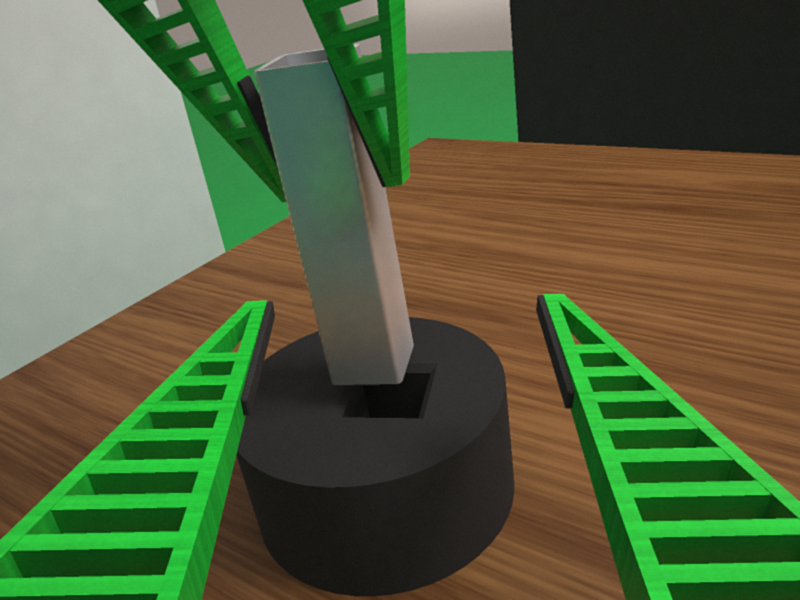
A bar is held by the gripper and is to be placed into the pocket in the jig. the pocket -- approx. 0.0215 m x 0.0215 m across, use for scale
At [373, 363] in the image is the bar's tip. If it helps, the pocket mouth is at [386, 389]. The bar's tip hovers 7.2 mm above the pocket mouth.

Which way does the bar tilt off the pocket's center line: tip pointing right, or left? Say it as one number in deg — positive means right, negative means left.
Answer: 1
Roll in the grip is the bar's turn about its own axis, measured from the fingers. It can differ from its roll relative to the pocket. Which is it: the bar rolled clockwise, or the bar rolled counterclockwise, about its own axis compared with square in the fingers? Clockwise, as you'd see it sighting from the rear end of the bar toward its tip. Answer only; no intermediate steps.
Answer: Counterclockwise
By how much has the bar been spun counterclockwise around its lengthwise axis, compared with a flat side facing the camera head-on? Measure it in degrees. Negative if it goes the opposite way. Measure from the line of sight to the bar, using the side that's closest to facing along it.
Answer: -20
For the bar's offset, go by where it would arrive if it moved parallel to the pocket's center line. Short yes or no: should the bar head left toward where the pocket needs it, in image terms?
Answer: No
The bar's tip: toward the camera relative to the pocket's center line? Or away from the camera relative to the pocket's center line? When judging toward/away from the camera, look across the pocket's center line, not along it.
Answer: Away
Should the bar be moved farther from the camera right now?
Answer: No
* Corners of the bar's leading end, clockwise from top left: [348, 345], [414, 342], [401, 383], [330, 385]
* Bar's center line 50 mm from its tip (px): [338, 196]
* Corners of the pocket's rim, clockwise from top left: [359, 367], [429, 367], [417, 413], [340, 412]
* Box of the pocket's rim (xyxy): [340, 367, 429, 413]
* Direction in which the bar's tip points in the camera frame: [0.16, 0.88, 0.45]
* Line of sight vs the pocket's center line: 55°
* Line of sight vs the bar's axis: 58°
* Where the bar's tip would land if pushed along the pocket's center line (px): [377, 384]
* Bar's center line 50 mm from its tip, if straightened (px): [342, 196]
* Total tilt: 1°
